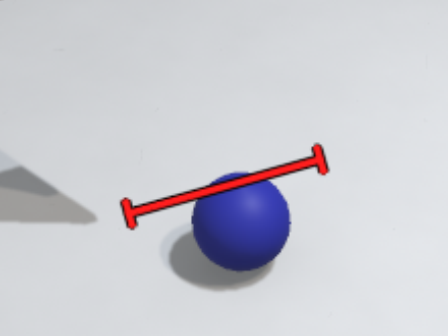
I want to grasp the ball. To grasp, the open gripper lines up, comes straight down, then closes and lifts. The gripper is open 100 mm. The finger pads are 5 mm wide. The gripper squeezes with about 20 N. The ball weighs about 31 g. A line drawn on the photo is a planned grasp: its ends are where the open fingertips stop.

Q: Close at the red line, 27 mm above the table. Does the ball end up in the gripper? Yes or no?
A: No
